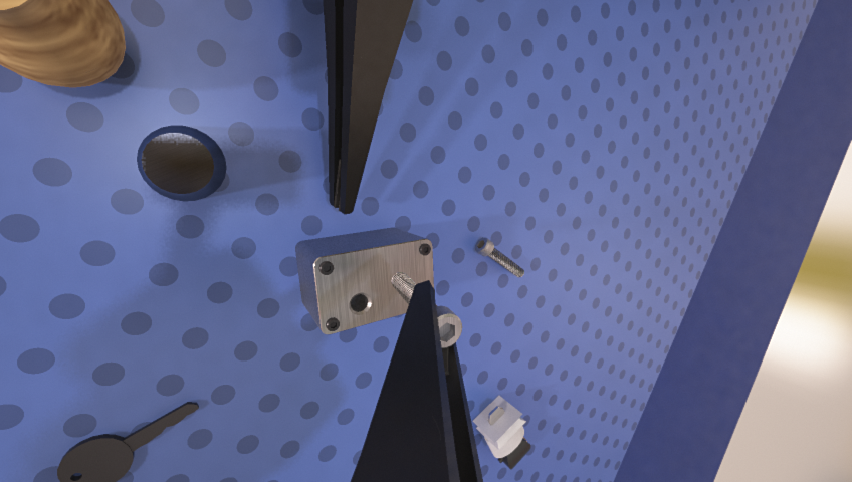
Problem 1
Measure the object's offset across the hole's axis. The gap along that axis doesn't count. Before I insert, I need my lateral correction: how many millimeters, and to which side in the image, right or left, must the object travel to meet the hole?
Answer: 10.3 mm, left
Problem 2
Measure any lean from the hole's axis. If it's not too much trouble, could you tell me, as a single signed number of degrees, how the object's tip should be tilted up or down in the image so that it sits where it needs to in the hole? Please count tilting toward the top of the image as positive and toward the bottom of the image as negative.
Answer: -3°
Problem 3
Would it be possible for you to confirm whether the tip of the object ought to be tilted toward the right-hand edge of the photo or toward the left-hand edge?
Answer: It ought to be tilted toward the left-hand edge.
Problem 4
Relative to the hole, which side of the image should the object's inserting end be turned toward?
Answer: Left
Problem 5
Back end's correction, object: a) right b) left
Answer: a
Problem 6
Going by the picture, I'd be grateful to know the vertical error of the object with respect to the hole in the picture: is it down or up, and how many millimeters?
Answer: Up, 17.4 mm
